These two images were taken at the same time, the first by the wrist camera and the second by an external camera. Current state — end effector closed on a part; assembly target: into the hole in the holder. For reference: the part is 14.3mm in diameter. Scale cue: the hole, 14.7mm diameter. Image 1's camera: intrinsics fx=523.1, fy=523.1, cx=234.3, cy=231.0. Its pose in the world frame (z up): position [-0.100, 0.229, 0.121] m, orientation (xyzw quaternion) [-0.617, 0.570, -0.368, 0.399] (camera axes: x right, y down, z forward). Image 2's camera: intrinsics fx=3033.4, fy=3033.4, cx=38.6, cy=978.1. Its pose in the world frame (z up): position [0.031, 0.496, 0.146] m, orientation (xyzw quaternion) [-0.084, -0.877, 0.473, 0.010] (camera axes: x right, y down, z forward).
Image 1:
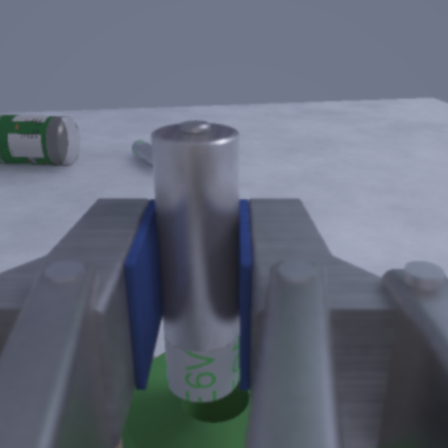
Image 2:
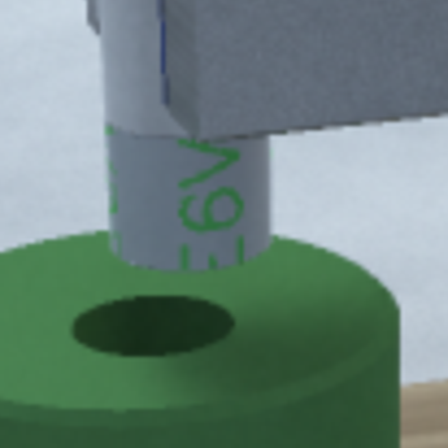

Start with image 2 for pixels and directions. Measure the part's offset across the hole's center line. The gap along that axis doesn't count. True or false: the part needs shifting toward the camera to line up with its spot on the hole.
False

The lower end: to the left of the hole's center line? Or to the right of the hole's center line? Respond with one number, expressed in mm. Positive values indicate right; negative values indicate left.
4

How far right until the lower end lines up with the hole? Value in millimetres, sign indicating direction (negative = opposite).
-4
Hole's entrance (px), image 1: (214, 396)
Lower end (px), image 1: (203, 378)
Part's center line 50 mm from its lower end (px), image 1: (195, 131)
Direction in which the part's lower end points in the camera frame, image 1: [0.00, 0.91, 0.41]
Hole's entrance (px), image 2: (152, 325)
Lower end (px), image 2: (191, 245)
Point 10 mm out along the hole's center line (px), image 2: (147, 217)
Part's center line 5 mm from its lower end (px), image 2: (189, 190)
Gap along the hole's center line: 8 mm
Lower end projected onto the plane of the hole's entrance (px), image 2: (194, 328)
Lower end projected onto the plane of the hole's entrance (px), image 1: (203, 408)
